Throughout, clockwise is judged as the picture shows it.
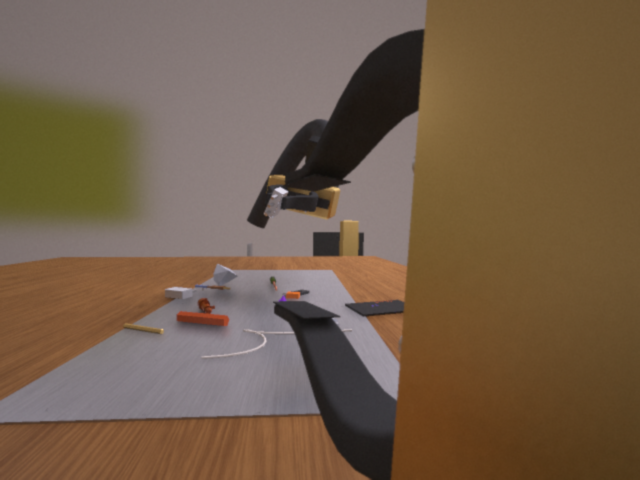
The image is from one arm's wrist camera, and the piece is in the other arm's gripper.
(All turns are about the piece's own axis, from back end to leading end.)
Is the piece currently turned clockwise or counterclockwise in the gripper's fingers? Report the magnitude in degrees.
clockwise, 17°
